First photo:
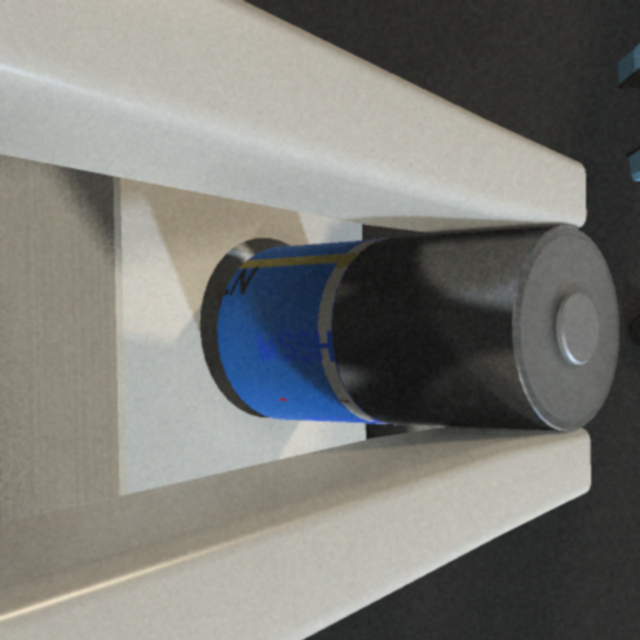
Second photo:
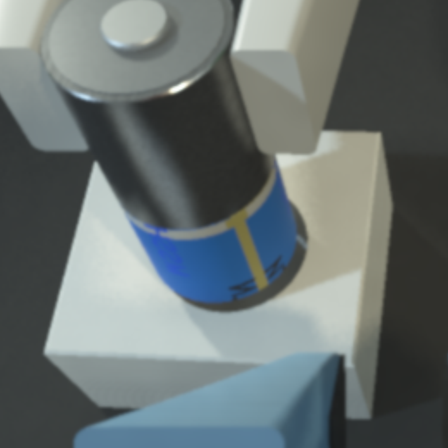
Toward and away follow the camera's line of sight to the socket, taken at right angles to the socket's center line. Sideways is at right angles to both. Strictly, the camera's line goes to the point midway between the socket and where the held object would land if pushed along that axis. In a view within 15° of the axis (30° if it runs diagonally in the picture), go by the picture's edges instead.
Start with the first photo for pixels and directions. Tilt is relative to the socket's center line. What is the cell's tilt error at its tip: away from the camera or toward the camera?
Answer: The tip is off by 4.7° away from the camera.
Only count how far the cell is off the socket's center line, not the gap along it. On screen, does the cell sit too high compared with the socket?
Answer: No
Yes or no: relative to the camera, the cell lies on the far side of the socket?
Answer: Yes
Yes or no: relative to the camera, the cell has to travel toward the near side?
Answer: Yes
